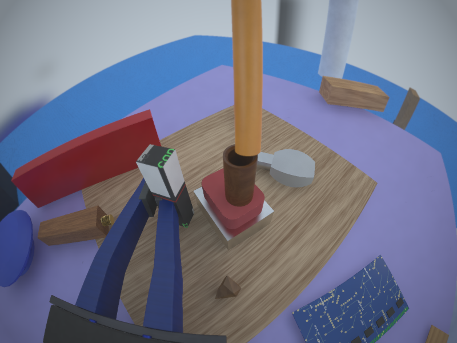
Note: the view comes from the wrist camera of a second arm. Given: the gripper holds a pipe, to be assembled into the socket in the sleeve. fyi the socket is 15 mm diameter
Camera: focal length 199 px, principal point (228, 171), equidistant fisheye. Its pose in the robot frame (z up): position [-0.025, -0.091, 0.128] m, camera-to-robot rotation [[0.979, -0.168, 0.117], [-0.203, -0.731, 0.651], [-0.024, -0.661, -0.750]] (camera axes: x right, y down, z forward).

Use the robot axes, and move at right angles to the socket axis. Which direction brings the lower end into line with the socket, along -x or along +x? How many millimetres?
-x, 4.2 mm
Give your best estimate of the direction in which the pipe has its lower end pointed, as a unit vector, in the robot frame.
[-0.05, -0.30, -0.95]
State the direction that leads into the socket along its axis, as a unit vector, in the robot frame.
[0.00, 0.00, -1.00]
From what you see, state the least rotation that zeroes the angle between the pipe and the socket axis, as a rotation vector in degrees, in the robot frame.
[17, -3, 0]
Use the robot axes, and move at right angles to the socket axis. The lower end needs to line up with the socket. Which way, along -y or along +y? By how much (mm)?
+y, 0.6 mm
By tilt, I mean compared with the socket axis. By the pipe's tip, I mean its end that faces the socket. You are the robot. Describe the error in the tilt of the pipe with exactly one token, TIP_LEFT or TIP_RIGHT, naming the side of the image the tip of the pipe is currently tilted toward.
TIP_RIGHT
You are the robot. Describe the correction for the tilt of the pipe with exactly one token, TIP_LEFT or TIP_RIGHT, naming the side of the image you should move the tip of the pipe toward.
TIP_LEFT
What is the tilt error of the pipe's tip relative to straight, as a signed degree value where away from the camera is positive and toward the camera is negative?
-18°
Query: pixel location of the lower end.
(247, 150)
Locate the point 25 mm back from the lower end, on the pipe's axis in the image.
(248, 107)
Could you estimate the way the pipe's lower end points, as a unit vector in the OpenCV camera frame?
[0.03, 0.86, 0.51]
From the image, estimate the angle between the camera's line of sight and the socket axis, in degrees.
46°
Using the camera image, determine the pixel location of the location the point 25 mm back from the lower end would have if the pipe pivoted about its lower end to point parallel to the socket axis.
(249, 112)
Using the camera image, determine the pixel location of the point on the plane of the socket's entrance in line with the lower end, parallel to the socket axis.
(247, 154)
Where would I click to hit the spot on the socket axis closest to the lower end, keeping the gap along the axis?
(240, 150)
